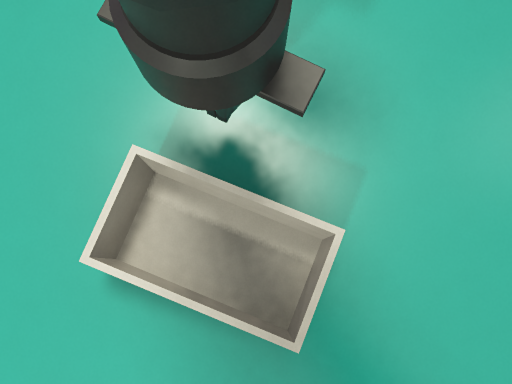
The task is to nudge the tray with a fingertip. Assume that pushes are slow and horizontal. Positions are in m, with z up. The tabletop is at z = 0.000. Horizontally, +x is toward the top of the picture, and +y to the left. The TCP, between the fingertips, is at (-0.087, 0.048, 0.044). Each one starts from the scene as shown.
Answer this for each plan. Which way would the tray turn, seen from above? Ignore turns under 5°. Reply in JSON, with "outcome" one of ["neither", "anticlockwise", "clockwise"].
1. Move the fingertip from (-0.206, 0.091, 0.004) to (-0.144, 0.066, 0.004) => {"outcome": "clockwise"}
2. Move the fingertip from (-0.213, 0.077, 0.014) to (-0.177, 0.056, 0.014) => {"outcome": "neither"}
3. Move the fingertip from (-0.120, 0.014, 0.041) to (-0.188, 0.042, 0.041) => {"outcome": "clockwise"}
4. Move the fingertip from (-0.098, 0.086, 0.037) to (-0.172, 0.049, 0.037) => {"outcome": "anticlockwise"}
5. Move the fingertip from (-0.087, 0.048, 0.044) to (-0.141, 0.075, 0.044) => {"outcome": "anticlockwise"}
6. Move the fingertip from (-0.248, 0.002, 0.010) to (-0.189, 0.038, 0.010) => {"outcome": "anticlockwise"}
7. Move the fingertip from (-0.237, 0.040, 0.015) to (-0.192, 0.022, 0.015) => {"outcome": "anticlockwise"}
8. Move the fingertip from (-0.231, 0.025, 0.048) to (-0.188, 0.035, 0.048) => {"outcome": "anticlockwise"}
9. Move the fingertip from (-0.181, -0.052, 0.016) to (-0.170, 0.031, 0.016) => {"outcome": "neither"}
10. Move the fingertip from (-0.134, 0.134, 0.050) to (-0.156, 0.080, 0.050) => {"outcome": "neither"}
